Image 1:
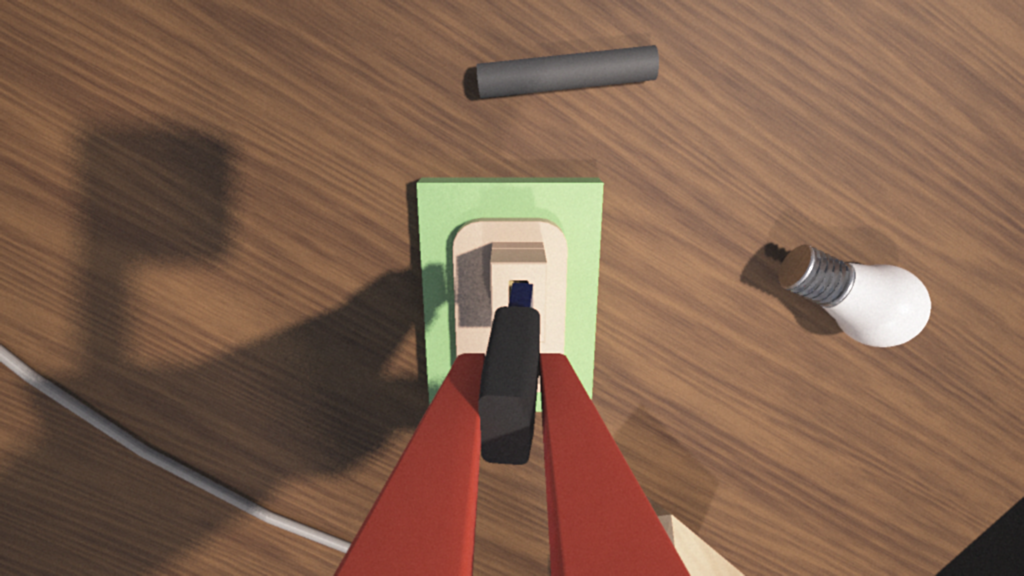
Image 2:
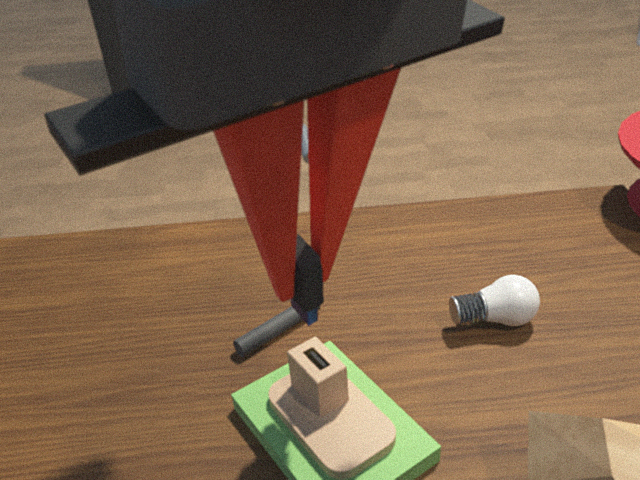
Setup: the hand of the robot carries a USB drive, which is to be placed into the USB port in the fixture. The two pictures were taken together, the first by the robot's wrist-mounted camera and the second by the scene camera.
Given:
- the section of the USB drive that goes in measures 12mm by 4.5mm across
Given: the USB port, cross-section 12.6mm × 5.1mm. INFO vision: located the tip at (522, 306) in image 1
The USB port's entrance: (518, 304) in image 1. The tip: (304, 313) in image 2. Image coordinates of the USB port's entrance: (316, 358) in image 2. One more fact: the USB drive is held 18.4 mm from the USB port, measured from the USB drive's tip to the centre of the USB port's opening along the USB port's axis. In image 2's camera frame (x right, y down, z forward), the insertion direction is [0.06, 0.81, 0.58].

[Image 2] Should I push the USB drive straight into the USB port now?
Not yet. Swing the USB drive's rear end 13.2° further from the camera, pivoting on its tip. Move the USB drive 2.8 mm to the right and 6.2 mm nearer to the camera. Then slide it straight in.
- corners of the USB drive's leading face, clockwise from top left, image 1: (512, 281), (533, 282), (533, 329), (512, 328)
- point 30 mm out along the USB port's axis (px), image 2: (310, 299)
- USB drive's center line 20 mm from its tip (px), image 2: (301, 280)
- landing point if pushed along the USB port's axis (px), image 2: (308, 348)
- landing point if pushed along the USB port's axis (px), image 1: (521, 278)
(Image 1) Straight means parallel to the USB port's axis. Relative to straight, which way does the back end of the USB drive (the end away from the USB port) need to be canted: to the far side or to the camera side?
Camera side
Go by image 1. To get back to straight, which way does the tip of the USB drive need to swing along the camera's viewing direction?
Away from the camera
